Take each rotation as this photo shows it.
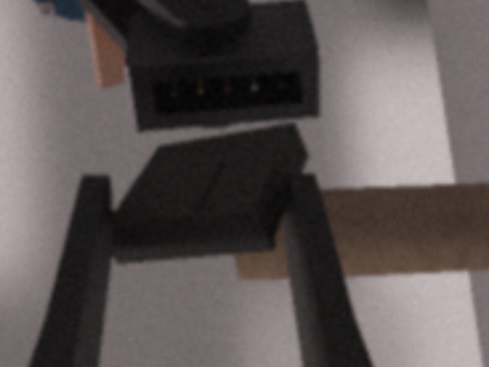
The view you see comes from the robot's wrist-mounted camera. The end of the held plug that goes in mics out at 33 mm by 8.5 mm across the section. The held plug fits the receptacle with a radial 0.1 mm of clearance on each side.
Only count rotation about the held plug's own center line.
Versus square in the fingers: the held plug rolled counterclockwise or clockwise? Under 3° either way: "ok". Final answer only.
Counterclockwise
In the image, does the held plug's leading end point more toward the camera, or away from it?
Away
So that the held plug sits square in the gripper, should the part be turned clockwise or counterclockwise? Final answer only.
Clockwise
